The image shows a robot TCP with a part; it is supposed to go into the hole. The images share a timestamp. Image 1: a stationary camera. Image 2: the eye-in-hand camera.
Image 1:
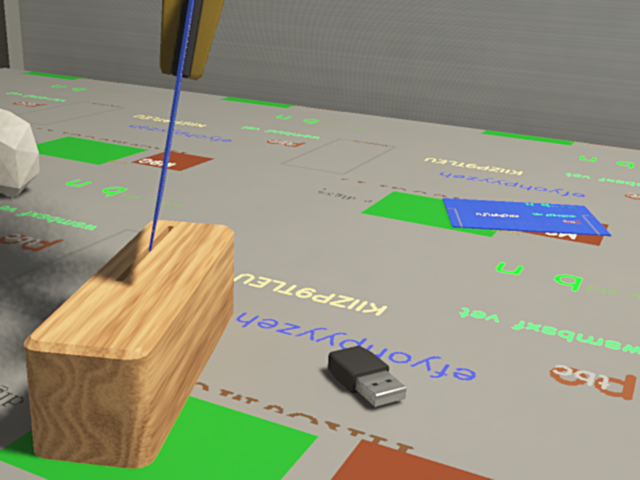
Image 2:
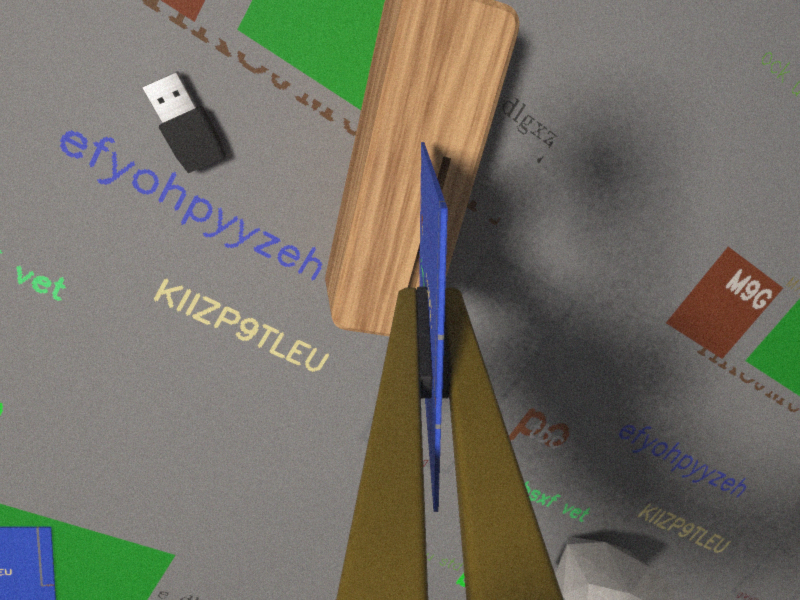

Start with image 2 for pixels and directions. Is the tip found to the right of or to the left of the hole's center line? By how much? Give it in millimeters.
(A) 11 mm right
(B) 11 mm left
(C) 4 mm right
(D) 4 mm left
D
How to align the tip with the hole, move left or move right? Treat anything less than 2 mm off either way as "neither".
Right
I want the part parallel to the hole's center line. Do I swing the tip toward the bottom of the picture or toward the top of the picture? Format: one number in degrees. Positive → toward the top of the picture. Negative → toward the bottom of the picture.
+3
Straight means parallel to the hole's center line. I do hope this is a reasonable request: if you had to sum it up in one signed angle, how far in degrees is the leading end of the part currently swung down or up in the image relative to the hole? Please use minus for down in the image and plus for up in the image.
-3°
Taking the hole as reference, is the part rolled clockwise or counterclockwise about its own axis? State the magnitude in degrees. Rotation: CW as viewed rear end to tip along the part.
Counterclockwise, 14 degrees
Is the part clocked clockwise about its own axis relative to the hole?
No
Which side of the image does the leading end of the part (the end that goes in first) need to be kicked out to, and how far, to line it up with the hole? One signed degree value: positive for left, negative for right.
10°
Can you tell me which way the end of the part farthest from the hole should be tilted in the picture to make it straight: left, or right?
Right
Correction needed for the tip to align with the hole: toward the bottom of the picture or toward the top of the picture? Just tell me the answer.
Down
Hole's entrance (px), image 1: (147, 251)
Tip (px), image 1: (156, 219)
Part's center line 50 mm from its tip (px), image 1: (180, 73)
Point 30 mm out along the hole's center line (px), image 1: (144, 167)
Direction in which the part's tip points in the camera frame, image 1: [-0.22, 0.91, 0.35]
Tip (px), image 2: (421, 235)
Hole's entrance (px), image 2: (423, 242)
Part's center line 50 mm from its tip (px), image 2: (429, 296)
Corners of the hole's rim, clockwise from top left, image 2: (443, 156), (451, 158), (406, 320), (398, 319)
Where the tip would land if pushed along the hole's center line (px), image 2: (412, 222)
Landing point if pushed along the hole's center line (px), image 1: (157, 258)
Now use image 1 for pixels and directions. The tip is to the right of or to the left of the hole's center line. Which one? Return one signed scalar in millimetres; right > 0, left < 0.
+3
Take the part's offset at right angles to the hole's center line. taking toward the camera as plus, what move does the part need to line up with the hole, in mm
-7 mm
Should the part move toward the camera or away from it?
away
